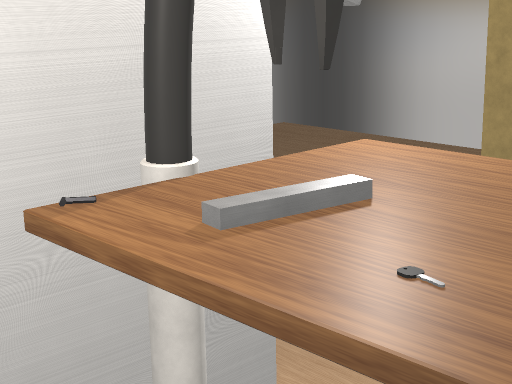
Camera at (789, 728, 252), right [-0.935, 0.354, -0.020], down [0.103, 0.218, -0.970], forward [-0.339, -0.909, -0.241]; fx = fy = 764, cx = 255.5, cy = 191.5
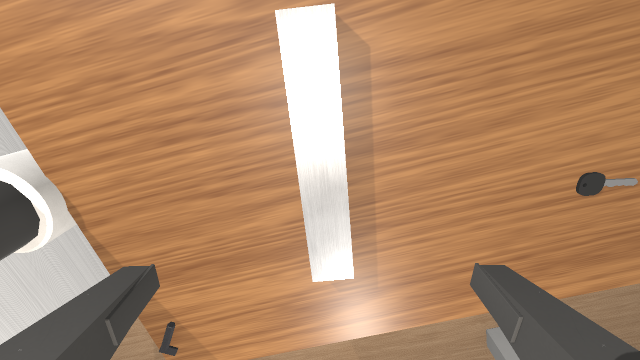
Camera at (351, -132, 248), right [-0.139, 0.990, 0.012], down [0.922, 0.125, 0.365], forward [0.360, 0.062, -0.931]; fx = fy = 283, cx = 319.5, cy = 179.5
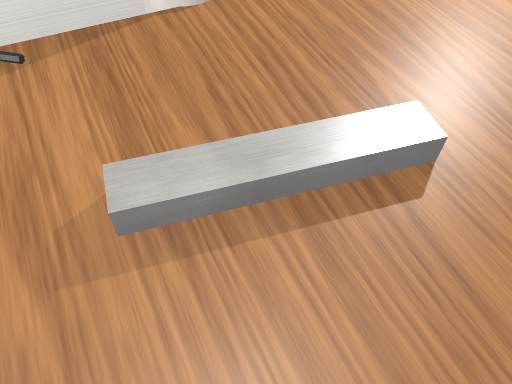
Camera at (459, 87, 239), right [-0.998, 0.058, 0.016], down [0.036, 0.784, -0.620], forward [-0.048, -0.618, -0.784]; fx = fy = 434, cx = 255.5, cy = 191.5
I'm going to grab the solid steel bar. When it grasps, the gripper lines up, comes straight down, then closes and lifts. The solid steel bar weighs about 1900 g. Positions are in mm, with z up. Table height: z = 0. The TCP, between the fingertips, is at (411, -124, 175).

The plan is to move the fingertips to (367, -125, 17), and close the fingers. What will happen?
It swings in the fingers, since they grip too far from its center of mass.

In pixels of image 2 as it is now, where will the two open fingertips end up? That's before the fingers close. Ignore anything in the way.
(258, 91) and (386, 92)

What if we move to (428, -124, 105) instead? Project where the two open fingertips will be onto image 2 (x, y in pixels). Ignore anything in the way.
(224, 215) and (399, 215)

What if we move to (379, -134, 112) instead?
(200, 130) and (407, 130)

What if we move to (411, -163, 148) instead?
(91, 218) and (343, 218)

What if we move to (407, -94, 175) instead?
(254, 274) and (565, 273)

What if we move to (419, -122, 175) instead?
(165, 294) and (469, 293)

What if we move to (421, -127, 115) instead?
(212, 212) and (401, 212)

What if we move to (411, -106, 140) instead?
(242, 225) and (470, 224)
